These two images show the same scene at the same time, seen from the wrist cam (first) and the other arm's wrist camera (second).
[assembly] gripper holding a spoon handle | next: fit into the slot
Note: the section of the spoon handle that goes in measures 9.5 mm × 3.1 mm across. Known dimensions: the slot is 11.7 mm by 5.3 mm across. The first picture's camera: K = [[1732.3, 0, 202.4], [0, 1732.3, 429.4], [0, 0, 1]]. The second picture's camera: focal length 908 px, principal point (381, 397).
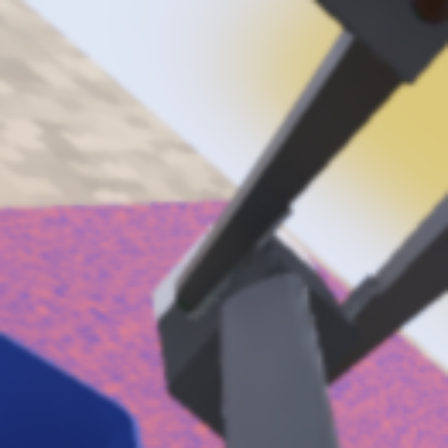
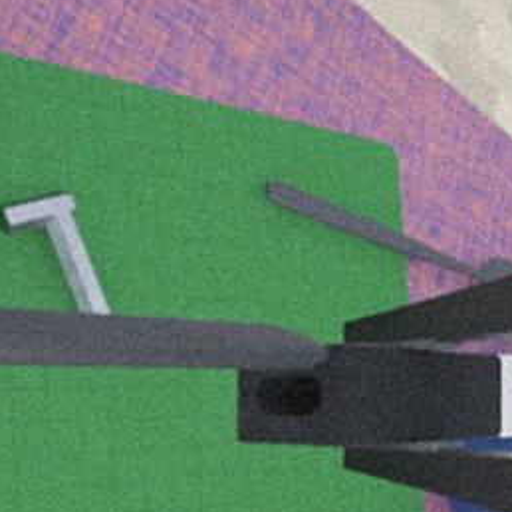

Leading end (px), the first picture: (261, 290)
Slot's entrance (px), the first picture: (263, 362)
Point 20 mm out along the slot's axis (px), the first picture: (281, 408)
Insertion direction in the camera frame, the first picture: [-0.06, -0.26, 0.96]
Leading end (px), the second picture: (313, 347)
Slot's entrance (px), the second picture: (287, 395)
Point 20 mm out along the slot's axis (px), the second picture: (158, 395)
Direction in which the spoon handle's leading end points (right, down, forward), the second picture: [0.70, -0.01, 0.72]
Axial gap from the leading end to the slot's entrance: 1.6 mm
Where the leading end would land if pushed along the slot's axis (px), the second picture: (322, 348)
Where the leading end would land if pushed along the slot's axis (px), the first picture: (260, 288)

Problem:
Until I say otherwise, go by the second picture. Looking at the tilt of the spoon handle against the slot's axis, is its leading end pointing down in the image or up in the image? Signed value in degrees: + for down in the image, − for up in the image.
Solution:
-1

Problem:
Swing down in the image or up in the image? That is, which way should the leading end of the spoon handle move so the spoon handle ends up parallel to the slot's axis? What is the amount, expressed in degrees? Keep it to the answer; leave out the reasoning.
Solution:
1 degree down

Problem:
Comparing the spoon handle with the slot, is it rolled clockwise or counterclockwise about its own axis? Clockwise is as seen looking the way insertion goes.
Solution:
Clockwise

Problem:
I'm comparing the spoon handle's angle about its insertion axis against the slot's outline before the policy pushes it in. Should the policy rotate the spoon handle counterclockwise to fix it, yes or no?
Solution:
Yes.

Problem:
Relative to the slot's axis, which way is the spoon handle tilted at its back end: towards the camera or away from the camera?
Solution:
Away

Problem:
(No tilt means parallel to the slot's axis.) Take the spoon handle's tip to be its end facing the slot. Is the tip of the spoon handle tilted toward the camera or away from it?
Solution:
toward

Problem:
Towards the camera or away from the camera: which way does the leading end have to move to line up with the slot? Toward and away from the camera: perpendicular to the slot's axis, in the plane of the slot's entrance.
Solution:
Away

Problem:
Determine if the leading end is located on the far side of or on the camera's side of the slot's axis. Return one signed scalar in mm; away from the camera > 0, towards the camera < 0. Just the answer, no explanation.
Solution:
-5.6

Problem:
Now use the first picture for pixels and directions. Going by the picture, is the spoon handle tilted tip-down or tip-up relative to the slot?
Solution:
tip-up

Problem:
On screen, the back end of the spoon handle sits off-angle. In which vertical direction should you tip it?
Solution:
Up
